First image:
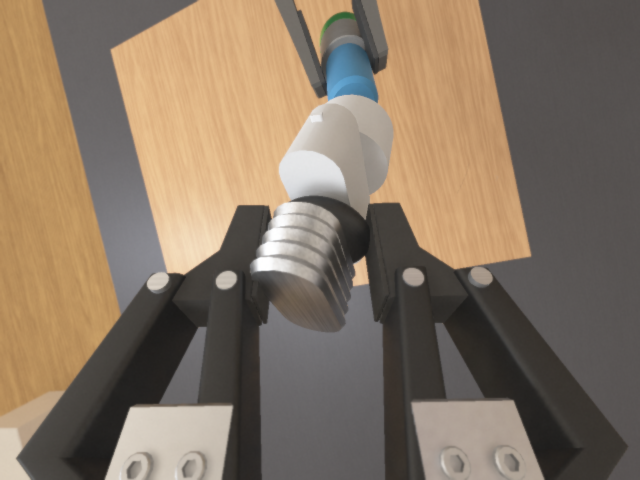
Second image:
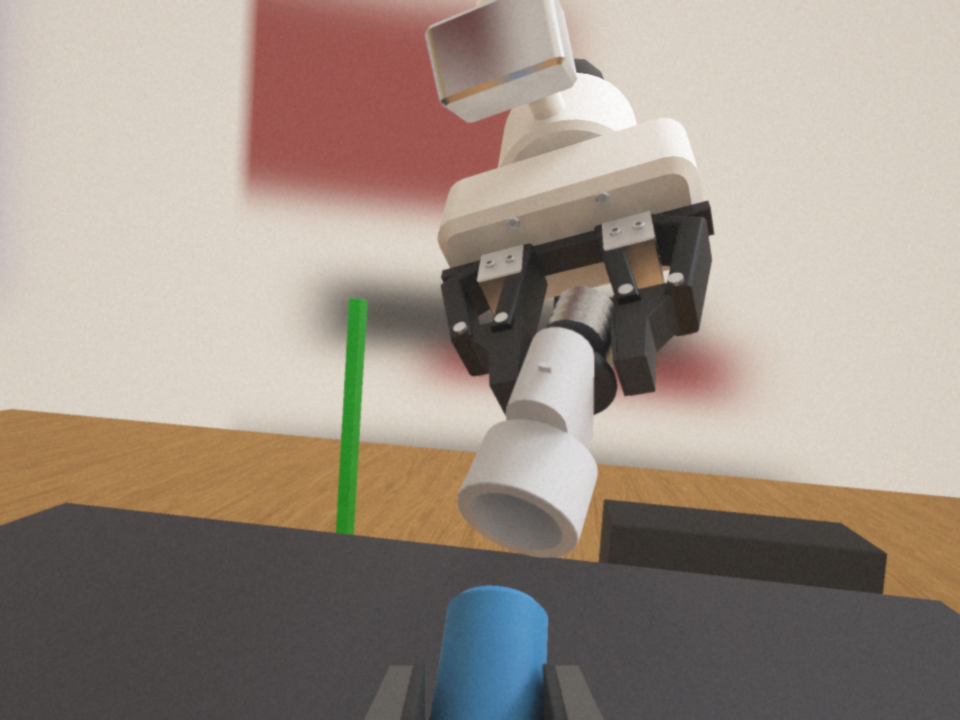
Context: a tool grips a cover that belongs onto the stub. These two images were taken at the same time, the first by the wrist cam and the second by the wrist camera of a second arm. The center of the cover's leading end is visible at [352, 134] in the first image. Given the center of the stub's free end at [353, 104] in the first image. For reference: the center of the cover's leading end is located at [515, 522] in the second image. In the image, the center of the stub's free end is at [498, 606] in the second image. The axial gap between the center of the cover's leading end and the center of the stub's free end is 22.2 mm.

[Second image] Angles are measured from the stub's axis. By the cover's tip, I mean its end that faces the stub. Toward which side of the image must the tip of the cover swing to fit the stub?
Right
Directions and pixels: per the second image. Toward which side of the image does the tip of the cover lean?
Left
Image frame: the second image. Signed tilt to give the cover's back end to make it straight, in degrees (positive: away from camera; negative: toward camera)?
+5°
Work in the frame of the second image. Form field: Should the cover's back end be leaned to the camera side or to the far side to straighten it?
The back end should be leaned 5° to the far side.
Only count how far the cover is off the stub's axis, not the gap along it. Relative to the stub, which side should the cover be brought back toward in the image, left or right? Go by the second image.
Left
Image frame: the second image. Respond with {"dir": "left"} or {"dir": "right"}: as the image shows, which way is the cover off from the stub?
{"dir": "right"}
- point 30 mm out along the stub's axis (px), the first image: [359, 145]
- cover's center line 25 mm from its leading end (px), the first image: [339, 176]
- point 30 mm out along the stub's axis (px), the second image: [509, 496]
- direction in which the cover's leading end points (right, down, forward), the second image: [-0.36, 0.68, -0.64]
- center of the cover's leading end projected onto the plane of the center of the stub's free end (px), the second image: [508, 606]
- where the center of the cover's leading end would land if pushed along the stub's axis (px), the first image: [348, 105]
